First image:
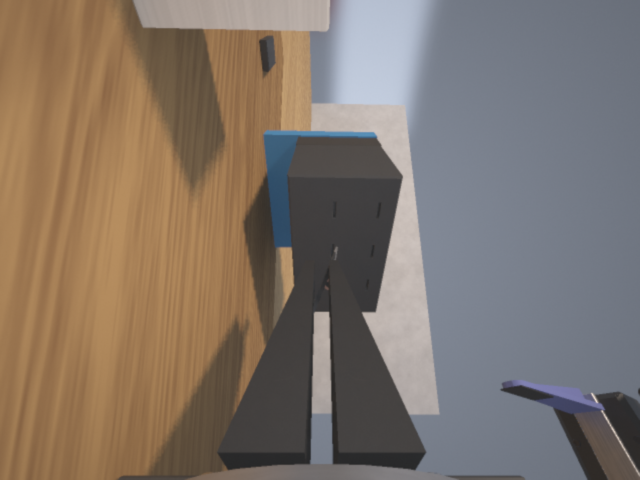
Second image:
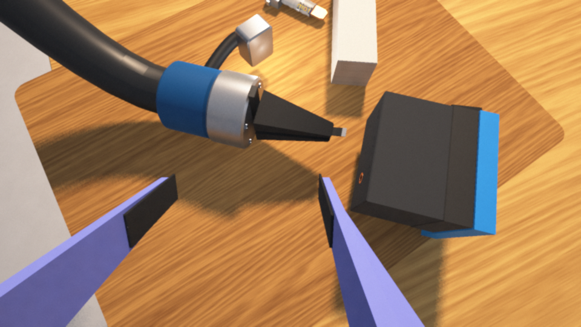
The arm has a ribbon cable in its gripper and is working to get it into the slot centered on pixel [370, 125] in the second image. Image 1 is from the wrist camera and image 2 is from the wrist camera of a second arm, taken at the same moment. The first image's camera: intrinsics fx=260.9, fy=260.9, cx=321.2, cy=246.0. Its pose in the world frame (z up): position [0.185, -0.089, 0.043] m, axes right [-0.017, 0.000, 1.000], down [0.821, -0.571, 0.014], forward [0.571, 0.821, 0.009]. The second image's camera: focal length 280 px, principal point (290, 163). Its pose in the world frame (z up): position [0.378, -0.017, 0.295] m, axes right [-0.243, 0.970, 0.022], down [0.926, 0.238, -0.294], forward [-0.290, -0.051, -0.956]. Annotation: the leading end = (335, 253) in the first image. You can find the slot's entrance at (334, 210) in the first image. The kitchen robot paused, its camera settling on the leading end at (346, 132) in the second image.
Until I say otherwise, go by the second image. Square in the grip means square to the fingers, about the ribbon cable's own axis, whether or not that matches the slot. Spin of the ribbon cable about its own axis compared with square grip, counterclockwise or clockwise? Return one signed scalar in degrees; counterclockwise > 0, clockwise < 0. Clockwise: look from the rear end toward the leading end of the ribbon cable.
-5
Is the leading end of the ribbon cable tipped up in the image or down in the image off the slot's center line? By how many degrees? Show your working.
Leading end at (346, 132)
10 mm back along its center line: (335, 131)
If it were straight, that would be at (335, 130)
The difference has a component of 1.7 px down in the image
At about 1.06 px/mm, that's 1.7 / 1.06 = 1.6 mm
Its rear end leans asin(1.6 / 10) = 9° that way, so its leading end points up in the image
Final answer: Up, 9°
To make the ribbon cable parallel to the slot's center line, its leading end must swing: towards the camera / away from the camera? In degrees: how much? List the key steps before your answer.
If it were straight, the ribbon cable would be seen about 83° from end-on
It's seen about 98° from end-on
Its rear end leans 98 - 83 = 15° away from the camera, so its leading end points towards the camera
Final answer: Away, 15°
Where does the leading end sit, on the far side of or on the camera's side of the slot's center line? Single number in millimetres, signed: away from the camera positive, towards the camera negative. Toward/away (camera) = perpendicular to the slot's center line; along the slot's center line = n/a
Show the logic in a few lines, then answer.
The second image: leading end at (346, 132), slot at (370, 125)
The first image: leading end at (335, 253), slot at (334, 210)
Let g be the gap along the axis, d the offset away from the second image's camera, and s the offset downward in the second image
s ≈ 11.3 mm
In the second image it looks 19.8 mm out along the axis: 0.98 g + 0.19 d = 19.8
In the first image it looks -1.2 mm across the axis (right is positive): -0.83 d - 0.56 s = -1.2
Solving: g = 21.4 mm, d = -6.2 mm
Final answer: -6.2
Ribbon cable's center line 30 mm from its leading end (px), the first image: (317, 297)
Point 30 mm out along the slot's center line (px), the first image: (337, 241)
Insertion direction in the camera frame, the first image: [0.00, -0.57, 0.82]
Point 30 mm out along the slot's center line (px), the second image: (339, 118)
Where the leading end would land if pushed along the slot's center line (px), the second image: (368, 137)
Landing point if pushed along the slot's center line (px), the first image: (334, 231)
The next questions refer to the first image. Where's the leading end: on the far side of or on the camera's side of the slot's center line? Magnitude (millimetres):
Far side, 12.9 mm
